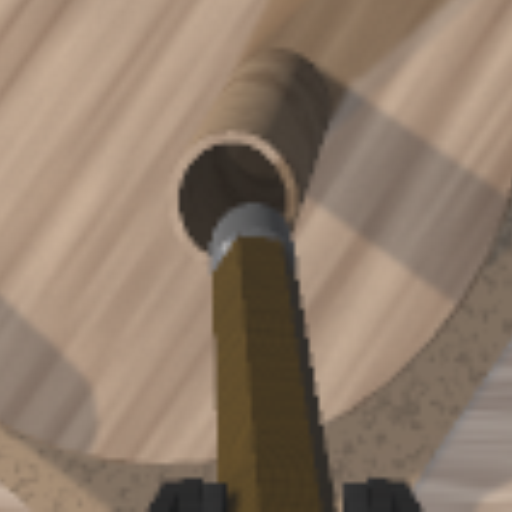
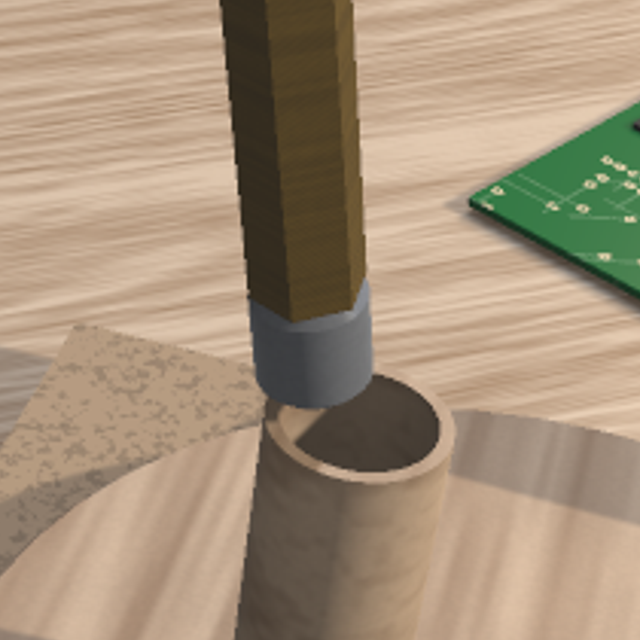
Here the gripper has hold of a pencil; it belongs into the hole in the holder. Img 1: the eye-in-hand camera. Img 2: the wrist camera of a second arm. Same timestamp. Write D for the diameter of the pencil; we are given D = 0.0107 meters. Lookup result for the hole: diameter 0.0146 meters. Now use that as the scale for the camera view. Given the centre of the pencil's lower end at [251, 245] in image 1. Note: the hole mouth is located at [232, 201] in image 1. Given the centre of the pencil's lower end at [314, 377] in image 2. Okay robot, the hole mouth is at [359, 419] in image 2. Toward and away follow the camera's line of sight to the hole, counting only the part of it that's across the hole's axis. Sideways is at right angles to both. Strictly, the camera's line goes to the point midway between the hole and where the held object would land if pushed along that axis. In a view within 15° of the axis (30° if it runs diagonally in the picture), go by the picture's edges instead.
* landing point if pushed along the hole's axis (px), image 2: [312, 394]
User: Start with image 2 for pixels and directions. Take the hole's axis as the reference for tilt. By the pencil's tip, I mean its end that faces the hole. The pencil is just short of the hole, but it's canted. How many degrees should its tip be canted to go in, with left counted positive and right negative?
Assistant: +9.4°
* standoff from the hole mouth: 2 mm
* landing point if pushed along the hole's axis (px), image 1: [254, 239]
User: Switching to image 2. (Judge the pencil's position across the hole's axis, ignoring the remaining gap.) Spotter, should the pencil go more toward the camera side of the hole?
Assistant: Yes
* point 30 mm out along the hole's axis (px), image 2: [406, 133]
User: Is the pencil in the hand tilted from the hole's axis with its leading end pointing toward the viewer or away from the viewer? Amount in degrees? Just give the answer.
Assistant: 4.8° away
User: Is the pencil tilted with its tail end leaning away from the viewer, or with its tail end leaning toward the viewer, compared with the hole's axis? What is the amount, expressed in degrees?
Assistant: 4.8° toward
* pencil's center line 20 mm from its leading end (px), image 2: [301, 199]
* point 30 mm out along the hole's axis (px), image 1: [191, 293]
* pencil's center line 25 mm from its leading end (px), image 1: [260, 327]
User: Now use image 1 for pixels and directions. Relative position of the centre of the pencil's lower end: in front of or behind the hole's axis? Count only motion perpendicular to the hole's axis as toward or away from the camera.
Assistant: behind
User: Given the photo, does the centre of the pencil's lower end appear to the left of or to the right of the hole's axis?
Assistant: right
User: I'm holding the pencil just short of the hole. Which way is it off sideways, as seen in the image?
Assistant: Right.
